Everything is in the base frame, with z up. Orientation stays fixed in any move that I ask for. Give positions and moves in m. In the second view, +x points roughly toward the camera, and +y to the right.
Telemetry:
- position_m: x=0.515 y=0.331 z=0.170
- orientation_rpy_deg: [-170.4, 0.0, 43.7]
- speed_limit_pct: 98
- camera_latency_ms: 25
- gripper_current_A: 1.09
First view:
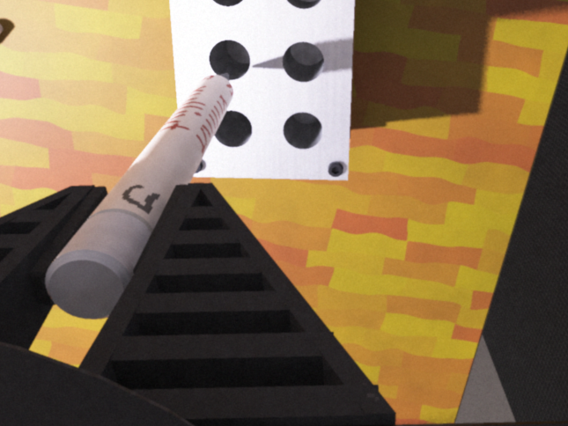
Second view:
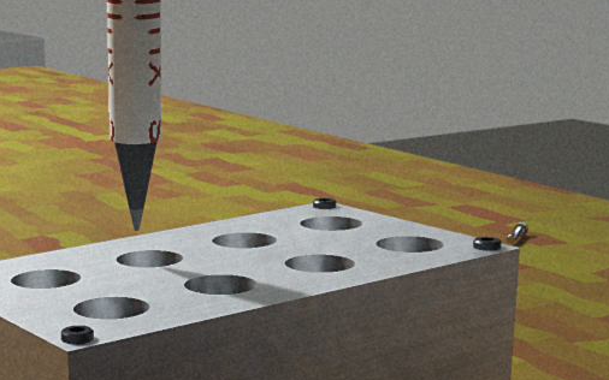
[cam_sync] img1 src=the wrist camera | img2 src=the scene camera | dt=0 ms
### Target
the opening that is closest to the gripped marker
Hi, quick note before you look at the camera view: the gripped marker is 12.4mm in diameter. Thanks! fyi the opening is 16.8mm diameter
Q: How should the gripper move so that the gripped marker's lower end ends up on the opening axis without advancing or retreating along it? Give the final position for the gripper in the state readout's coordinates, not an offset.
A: x=0.512 y=0.334 z=0.170

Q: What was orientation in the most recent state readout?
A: [-170.4, 0.0, 43.7]
